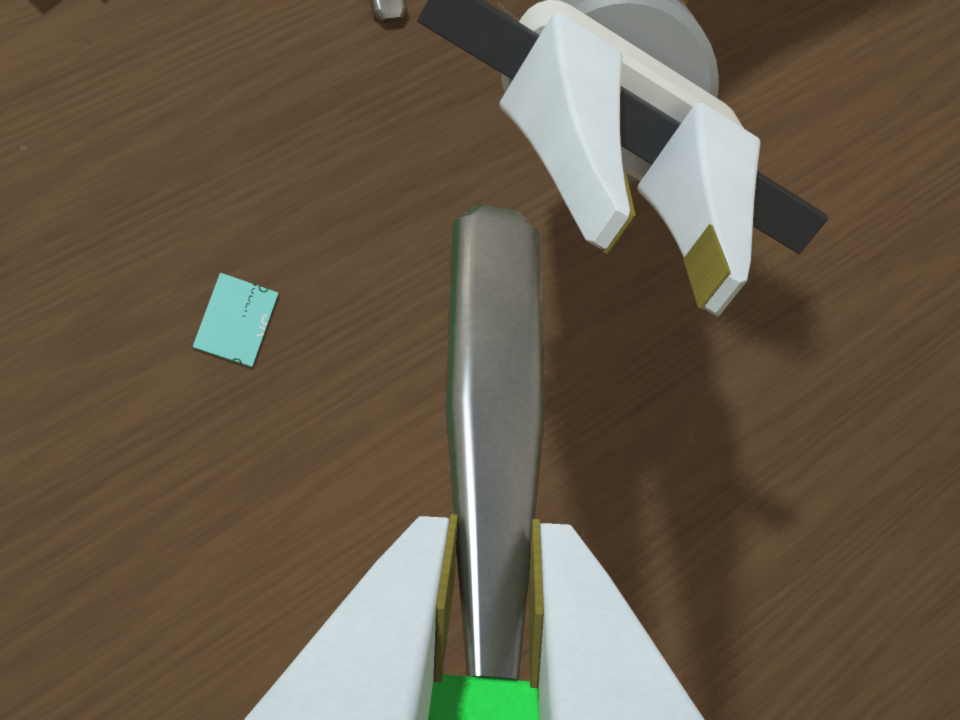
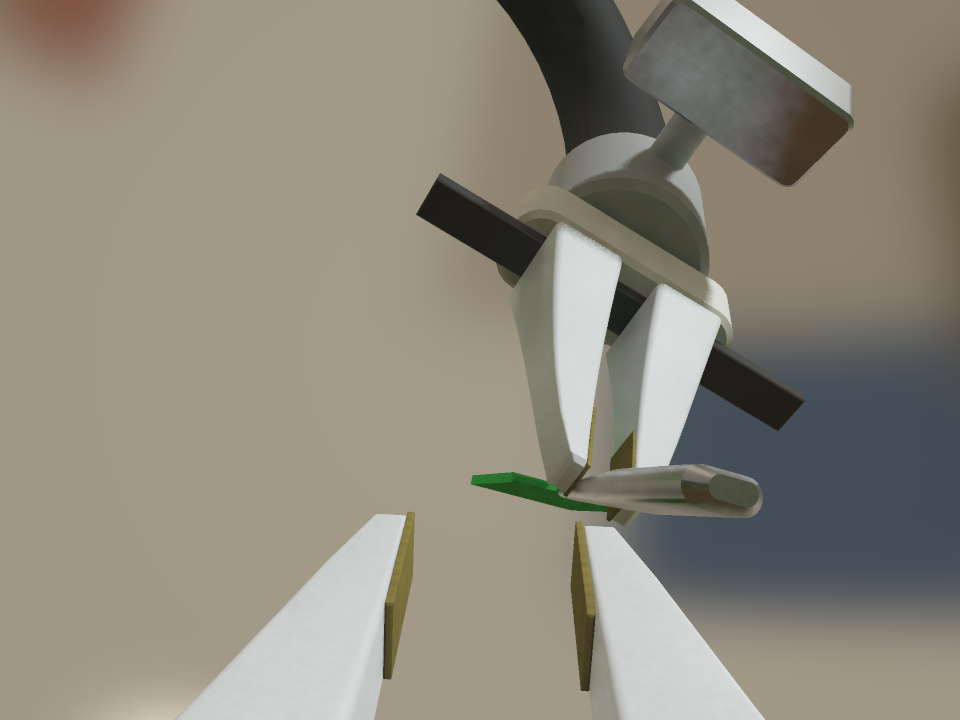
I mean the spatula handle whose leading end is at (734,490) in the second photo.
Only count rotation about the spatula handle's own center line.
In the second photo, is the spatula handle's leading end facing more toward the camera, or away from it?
toward
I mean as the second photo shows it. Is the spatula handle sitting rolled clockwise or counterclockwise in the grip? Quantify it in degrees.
14.8 degrees counterclockwise
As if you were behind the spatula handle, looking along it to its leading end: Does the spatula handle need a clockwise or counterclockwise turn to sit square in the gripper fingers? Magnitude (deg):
14.8 degrees counterclockwise
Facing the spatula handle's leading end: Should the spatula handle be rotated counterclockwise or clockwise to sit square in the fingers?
clockwise
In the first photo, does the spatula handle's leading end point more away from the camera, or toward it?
away
